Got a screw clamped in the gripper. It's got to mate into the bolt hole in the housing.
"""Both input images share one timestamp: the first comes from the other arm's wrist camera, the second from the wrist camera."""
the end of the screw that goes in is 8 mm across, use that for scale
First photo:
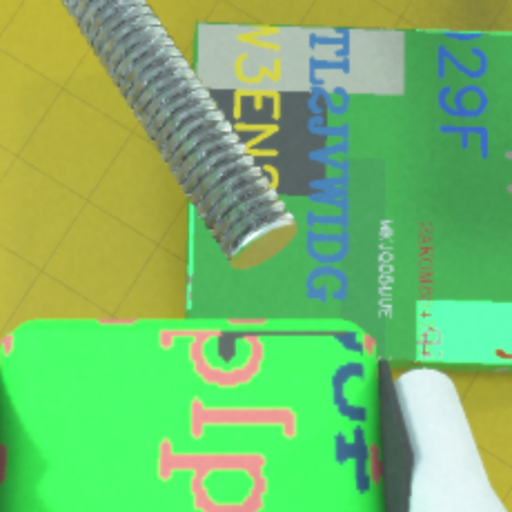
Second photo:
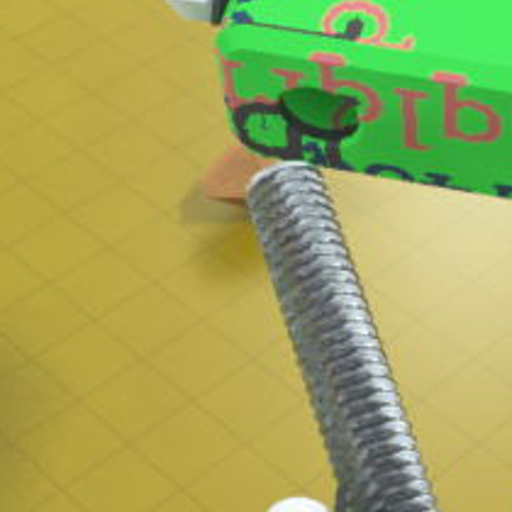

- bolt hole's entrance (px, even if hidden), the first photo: [260, 349]
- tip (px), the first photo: [265, 247]
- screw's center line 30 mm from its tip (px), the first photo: [118, 23]
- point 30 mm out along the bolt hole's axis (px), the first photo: [254, 78]
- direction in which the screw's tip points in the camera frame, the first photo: [0.50, 0.79, -0.36]
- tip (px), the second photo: [283, 184]
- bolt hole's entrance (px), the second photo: [317, 118]
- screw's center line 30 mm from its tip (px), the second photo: [374, 455]
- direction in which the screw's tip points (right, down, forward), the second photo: [-0.30, -0.84, 0.45]
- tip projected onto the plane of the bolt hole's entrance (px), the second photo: [309, 104]
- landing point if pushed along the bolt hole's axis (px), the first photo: [268, 343]
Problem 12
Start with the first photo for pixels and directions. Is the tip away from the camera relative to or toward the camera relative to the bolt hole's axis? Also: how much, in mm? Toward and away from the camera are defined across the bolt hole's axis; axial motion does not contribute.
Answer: toward, 1.9 mm
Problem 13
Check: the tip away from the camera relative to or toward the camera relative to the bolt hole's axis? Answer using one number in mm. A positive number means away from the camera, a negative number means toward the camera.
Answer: -1.9
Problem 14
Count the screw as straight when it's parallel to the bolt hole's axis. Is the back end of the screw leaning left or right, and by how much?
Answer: Left, 30.1°
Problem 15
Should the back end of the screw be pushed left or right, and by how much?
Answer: Right, 30.1°
